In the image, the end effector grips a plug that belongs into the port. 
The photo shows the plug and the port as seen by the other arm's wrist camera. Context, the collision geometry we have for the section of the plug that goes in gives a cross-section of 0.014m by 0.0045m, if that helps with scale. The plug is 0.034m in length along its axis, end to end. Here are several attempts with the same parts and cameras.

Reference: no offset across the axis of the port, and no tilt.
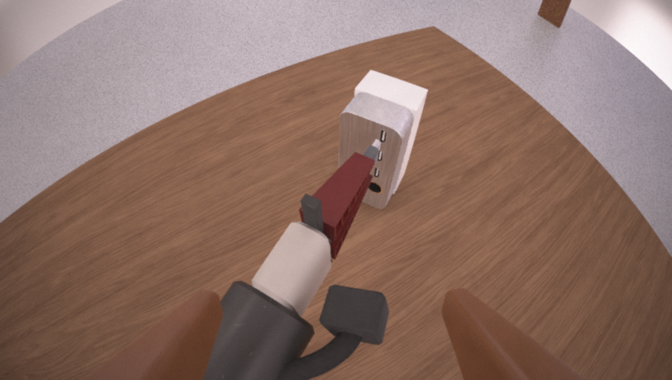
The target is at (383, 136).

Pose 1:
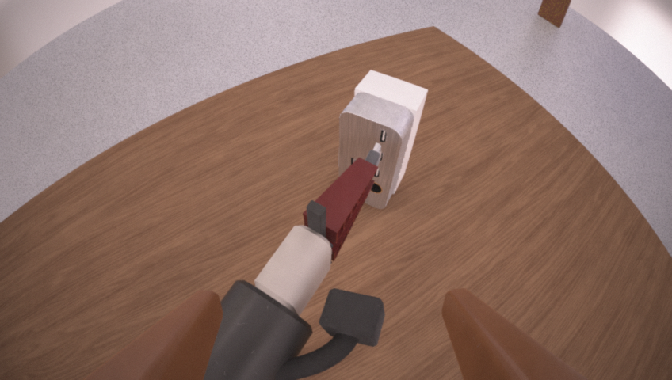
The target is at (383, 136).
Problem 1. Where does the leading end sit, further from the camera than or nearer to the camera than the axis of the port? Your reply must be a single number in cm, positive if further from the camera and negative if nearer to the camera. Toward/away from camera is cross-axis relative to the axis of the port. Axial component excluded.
0.42
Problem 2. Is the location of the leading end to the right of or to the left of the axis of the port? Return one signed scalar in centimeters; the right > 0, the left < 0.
0.17
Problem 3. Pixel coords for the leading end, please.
(378, 148)

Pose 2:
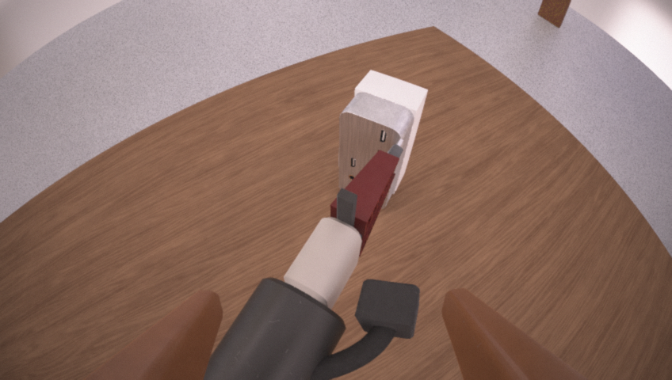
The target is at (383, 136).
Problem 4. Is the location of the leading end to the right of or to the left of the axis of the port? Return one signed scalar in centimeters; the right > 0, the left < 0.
1.51
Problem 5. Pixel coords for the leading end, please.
(399, 144)

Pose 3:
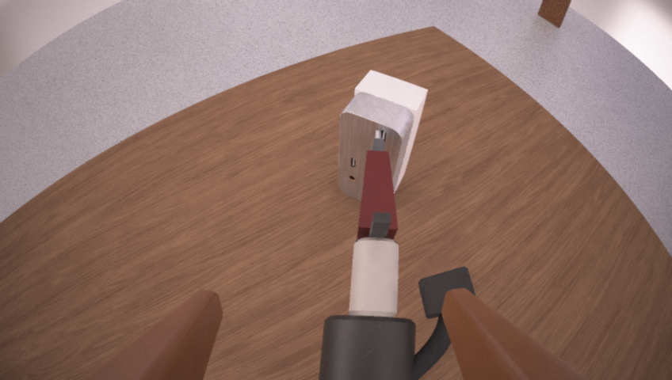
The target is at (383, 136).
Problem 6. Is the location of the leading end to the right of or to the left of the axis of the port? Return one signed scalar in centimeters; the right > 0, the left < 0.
-0.42
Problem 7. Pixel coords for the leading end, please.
(378, 135)

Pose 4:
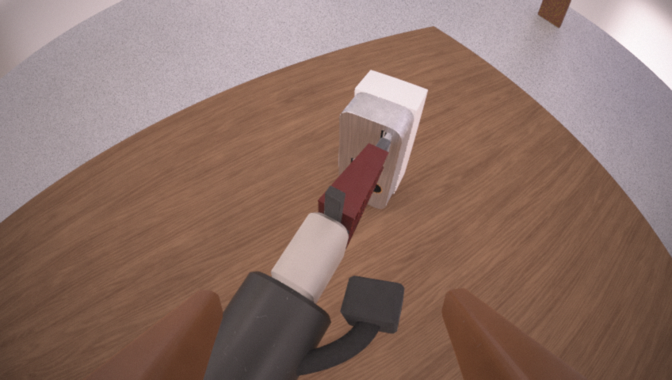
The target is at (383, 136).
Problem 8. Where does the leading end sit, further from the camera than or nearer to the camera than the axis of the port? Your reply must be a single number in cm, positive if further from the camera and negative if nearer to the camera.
-0.15
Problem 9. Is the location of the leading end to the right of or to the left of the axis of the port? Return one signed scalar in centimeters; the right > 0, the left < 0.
0.52
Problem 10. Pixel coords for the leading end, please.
(388, 139)

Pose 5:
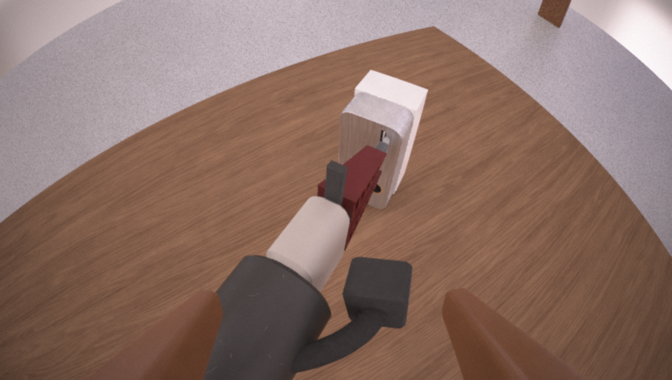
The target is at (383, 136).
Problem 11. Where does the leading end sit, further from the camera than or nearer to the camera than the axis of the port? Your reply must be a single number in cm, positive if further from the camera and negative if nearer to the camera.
0.32
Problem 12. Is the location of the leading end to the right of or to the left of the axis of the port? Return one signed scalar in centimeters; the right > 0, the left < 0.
0.55
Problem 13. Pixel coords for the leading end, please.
(386, 143)

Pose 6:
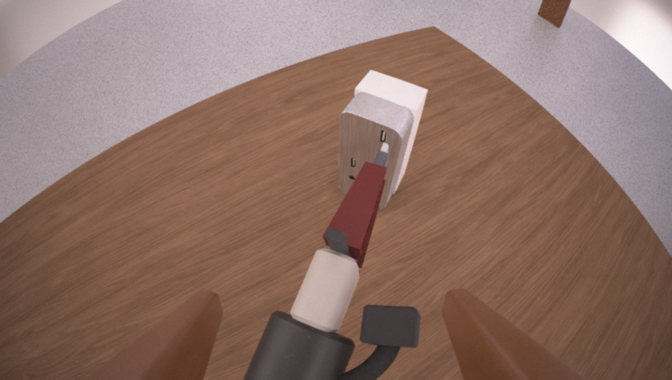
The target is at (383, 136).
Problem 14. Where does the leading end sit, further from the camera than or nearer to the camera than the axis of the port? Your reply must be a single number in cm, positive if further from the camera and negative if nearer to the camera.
-0.23
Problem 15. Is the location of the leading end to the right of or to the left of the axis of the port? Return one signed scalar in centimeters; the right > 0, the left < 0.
0.69
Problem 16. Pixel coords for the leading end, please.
(385, 148)
